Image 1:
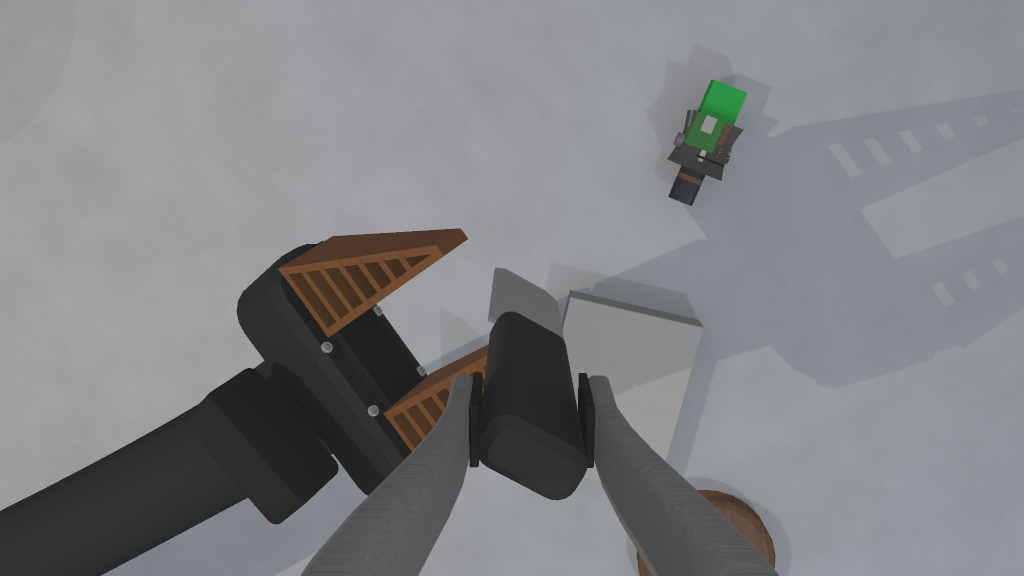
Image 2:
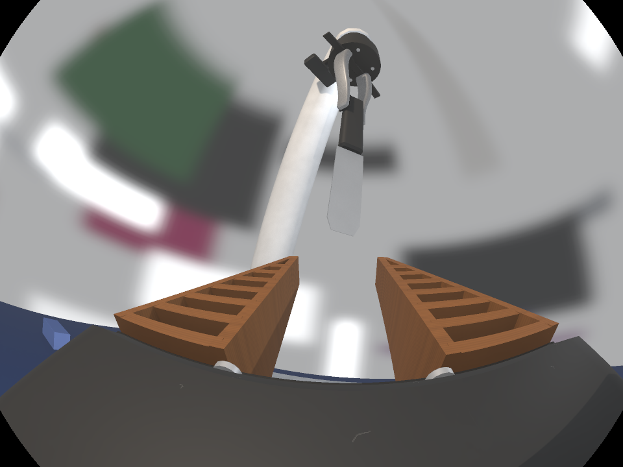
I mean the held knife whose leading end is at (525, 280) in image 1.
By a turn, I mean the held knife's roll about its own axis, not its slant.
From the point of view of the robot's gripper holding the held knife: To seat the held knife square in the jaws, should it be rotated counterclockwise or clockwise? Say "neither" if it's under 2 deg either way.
counterclockwise

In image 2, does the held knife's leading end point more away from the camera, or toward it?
toward

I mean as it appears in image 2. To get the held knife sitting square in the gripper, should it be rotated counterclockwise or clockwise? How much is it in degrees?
29.2 deg clockwise
